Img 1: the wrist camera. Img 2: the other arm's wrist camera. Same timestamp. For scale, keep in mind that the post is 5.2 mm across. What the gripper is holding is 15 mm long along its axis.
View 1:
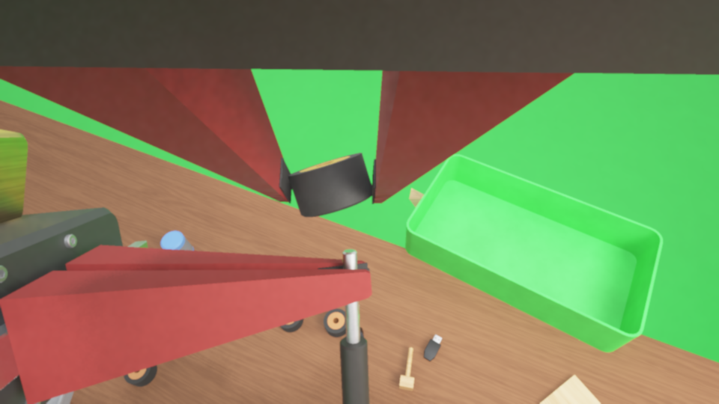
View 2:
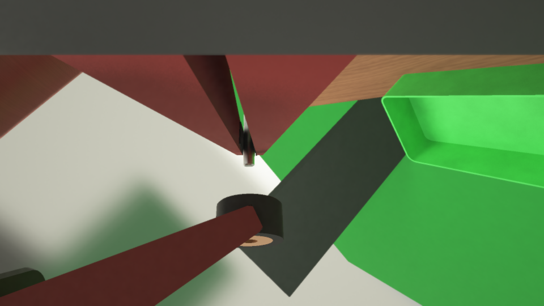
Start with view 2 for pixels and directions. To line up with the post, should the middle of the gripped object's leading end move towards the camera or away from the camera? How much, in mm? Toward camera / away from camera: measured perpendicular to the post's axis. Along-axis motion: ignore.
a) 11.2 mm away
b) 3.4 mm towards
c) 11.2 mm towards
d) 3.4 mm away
d
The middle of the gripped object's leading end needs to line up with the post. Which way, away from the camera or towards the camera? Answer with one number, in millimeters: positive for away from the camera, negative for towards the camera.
3.4
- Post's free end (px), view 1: (349, 250)
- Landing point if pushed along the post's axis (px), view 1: (340, 250)
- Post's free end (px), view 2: (248, 166)
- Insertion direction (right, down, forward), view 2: [0.00, -0.97, 0.24]
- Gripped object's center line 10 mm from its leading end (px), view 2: (249, 228)
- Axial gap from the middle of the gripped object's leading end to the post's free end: 16.9 mm
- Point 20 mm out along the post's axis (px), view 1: (347, 195)
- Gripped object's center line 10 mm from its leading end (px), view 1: (329, 177)
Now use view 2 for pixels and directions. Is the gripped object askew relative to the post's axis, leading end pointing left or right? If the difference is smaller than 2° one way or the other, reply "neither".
neither
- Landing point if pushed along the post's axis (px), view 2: (250, 164)
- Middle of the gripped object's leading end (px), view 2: (249, 204)
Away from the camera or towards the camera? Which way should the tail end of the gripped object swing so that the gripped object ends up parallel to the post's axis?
Away
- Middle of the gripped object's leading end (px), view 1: (337, 204)
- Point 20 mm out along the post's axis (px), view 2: (247, 212)
